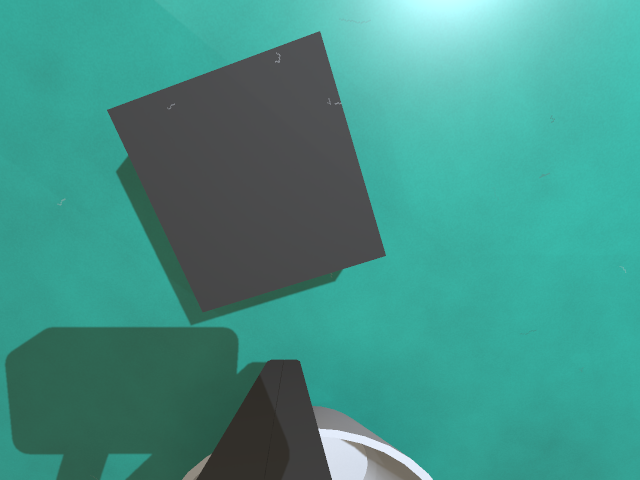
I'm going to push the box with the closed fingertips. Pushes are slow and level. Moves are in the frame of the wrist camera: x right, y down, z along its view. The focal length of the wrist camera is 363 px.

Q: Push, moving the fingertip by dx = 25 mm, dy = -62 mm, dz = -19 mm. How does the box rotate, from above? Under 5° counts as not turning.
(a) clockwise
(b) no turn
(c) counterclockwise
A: c

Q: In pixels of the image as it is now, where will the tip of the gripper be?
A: (352, 197)

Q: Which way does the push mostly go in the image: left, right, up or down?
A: up

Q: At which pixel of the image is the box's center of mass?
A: (263, 179)

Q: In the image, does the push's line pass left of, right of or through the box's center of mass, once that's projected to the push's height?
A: Right of it

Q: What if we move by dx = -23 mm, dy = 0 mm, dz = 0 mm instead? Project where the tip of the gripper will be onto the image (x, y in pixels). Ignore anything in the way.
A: (224, 363)

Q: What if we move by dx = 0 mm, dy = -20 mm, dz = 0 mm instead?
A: (284, 310)

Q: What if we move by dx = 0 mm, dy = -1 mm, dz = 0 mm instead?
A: (284, 361)
